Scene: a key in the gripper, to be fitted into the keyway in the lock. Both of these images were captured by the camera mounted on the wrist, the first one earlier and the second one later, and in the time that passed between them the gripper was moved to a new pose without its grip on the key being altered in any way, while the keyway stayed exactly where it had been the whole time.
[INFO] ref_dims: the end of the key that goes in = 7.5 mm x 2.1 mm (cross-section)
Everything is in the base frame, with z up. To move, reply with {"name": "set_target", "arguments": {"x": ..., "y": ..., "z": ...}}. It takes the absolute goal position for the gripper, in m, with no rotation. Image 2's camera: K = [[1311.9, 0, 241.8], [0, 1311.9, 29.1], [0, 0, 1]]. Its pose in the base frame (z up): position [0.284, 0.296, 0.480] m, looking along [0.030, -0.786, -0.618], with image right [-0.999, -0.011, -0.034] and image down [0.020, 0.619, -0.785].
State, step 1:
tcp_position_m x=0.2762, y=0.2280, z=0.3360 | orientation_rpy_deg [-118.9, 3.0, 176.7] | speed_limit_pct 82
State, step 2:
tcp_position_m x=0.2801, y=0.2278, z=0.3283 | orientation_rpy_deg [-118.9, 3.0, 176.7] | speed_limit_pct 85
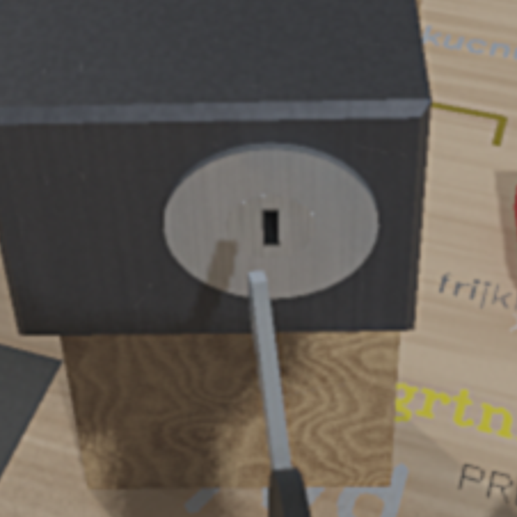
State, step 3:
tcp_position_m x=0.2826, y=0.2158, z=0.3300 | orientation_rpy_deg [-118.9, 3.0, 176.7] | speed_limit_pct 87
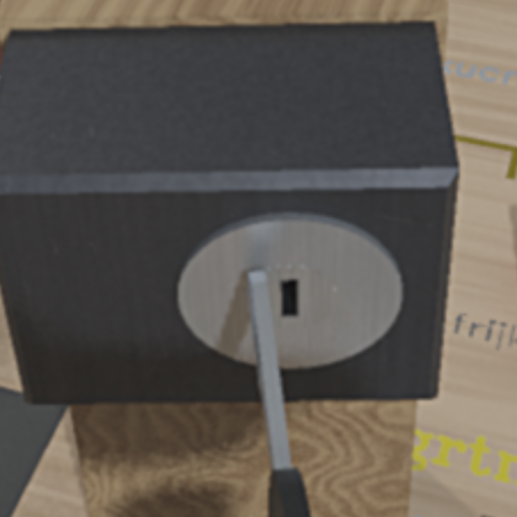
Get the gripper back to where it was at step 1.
{"name": "set_target", "arguments": {"x": 0.2762, "y": 0.2280, "z": 0.3360}}
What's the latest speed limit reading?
87%
